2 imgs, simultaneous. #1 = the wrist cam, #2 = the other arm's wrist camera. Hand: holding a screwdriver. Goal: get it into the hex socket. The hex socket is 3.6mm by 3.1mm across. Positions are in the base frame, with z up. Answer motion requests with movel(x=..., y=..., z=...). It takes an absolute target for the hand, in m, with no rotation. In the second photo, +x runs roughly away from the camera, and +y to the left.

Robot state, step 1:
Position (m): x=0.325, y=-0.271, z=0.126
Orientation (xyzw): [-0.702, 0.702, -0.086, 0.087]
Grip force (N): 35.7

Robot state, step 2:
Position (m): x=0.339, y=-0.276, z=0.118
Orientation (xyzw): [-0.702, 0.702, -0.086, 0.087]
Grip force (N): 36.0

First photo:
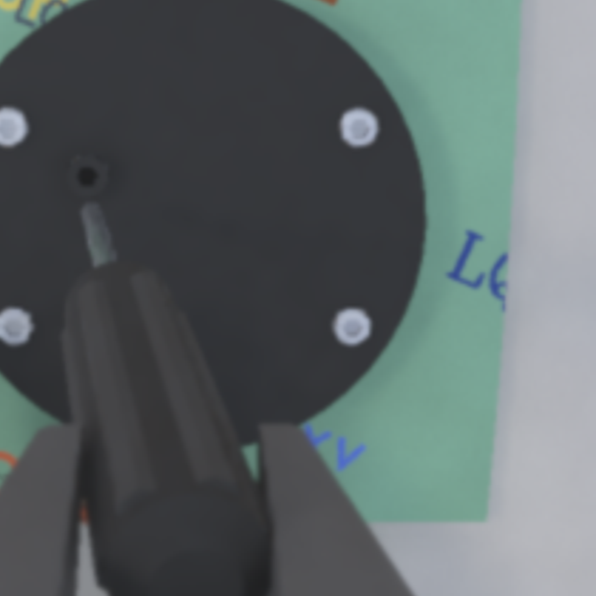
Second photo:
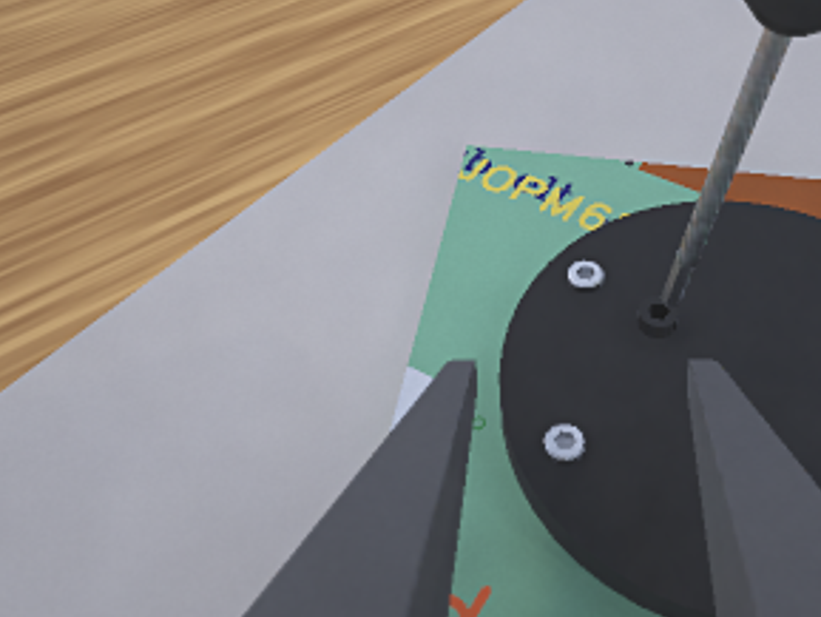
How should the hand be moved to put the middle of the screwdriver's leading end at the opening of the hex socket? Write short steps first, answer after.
Now at x=0.339, y=-0.276, z=0.118
Move by x=0.004, y=0.001, z=-0.008
x: 0.339 + 0.004 = 0.343
y: -0.276 + 0.001 = -0.275
z: 0.118 - 0.008 = 0.110
So: movel(x=0.343, y=-0.275, z=0.110)
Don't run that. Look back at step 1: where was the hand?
x=0.325, y=-0.271, z=0.126
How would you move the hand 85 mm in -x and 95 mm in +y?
movel(x=0.254, y=-0.181, z=0.118)
